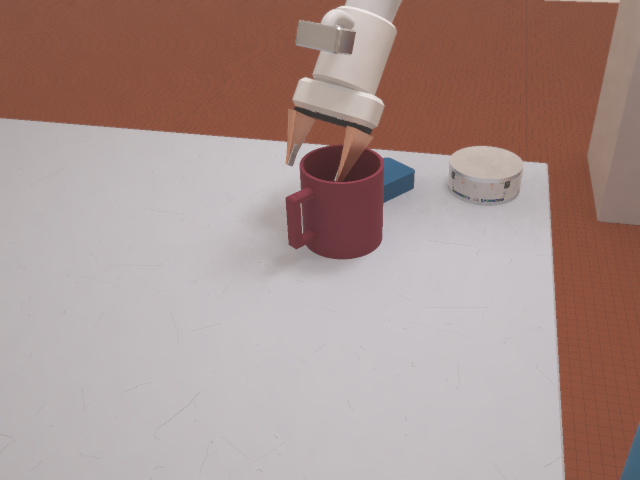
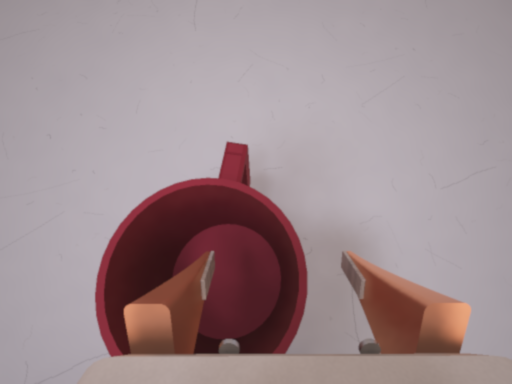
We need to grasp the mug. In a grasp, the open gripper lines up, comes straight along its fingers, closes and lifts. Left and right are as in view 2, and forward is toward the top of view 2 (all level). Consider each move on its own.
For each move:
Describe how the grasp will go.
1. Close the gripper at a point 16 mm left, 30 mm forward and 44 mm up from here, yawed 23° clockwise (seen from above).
The fingers miss it, and close on air.
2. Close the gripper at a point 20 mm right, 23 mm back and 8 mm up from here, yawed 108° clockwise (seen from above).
It slips out as the fingers close.
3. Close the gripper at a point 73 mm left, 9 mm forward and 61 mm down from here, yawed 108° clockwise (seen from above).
A finger catches its edge, and pushes it aside.
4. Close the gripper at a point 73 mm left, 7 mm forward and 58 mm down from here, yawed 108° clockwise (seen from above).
A finger catches its edge, and pushes it aside.
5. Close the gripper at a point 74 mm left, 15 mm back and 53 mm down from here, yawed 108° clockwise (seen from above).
A finger hits the mug on the way in.
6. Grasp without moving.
It's held firmly, and lifts cleanly.
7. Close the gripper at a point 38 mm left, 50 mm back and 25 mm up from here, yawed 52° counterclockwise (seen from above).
The fingers miss it, and close on air.
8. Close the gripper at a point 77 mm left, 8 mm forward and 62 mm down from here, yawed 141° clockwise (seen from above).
A finger hits the mug on the way in.
